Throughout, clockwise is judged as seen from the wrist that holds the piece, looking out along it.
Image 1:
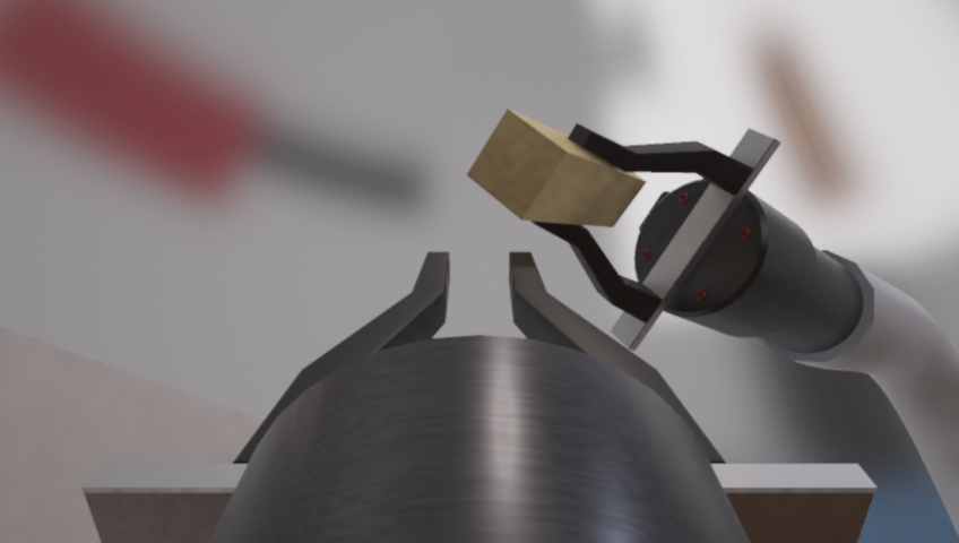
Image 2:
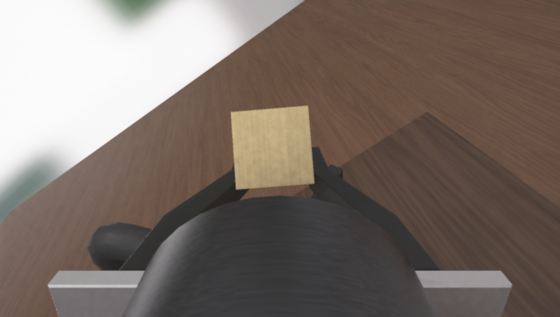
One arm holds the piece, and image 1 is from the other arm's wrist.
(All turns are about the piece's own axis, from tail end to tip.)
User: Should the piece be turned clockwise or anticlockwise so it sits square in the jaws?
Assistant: clockwise
